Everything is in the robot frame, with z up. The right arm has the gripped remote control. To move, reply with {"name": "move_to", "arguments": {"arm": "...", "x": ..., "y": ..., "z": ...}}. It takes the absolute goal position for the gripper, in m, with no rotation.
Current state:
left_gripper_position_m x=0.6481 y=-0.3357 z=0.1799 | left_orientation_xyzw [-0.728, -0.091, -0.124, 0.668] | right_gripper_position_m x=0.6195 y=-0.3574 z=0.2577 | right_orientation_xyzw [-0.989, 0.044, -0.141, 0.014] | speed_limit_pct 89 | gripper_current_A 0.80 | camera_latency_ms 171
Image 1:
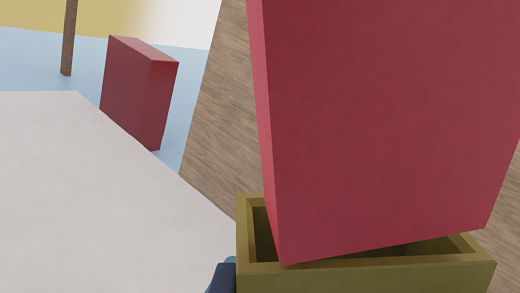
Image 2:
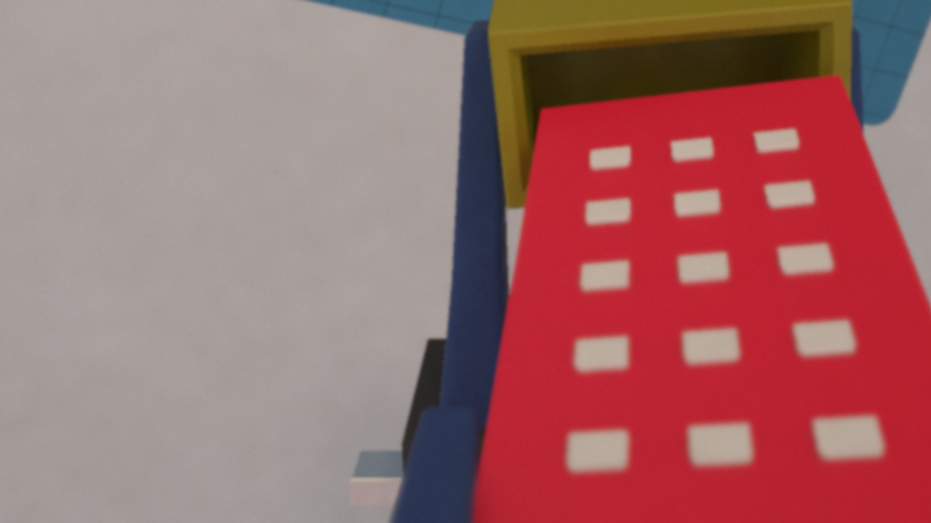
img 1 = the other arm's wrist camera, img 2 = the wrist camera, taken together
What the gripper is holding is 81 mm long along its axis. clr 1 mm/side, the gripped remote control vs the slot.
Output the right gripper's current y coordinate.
-0.3574
